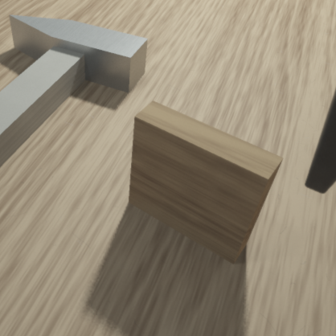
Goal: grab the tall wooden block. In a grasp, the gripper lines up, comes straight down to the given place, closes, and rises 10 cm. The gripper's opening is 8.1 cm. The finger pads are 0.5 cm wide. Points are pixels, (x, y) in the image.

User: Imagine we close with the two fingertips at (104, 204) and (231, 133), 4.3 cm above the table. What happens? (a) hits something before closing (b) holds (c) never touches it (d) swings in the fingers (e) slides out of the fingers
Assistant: b
